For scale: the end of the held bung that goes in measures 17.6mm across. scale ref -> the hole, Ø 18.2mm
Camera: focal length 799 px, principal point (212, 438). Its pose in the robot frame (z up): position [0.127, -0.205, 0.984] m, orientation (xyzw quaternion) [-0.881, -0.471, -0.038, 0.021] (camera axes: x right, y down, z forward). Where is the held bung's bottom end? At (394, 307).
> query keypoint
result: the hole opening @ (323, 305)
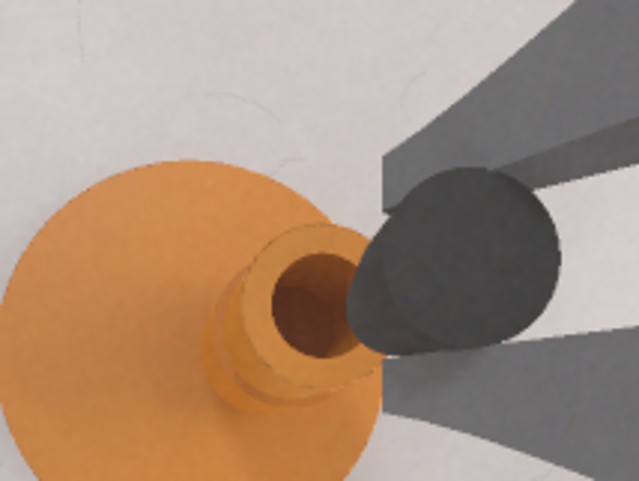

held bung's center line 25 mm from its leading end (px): (456, 267)
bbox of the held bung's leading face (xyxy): [345, 258, 442, 355]
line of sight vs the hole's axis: 16°
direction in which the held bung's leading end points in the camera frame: [-0.05, 0.01, 1.00]
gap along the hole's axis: 25.4 mm
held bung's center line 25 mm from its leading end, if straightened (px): (465, 269)
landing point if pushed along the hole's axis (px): (347, 331)

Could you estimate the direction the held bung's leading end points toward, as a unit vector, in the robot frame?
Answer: [0.03, 0.03, -1.00]

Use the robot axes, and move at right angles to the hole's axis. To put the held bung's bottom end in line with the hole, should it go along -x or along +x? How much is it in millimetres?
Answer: -x, 6.0 mm

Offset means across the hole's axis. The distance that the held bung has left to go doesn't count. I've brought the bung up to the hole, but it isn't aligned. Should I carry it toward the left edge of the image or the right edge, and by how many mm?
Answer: The left edge, 4.3 mm

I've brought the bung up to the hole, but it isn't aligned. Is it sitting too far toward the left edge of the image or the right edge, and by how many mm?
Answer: The right edge, 4.3 mm

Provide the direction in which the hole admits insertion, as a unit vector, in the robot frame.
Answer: [0.00, 0.00, -1.00]

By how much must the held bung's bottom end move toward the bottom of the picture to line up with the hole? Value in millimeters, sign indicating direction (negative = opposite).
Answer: -4.4

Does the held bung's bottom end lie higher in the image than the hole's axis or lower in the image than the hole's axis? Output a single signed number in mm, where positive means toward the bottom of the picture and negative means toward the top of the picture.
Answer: 4.4
